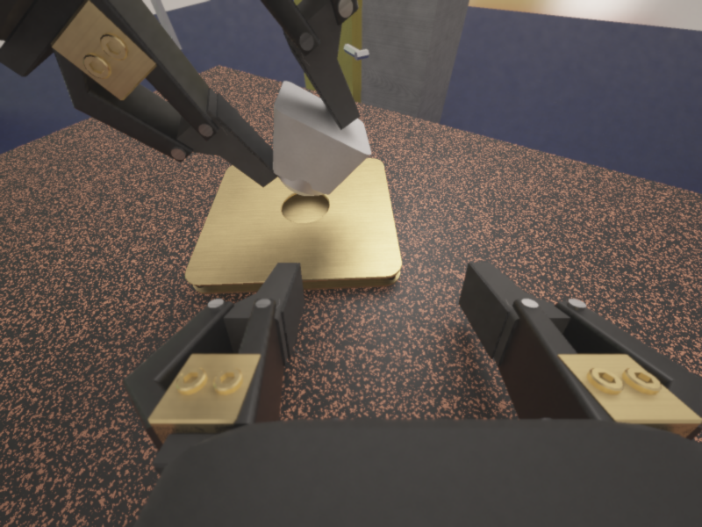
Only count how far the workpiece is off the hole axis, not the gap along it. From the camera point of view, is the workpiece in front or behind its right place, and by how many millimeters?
In front, 13 mm
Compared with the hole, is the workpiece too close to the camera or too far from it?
Too close
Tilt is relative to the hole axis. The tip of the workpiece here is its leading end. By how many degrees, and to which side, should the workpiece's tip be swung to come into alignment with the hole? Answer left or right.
29 degrees, right
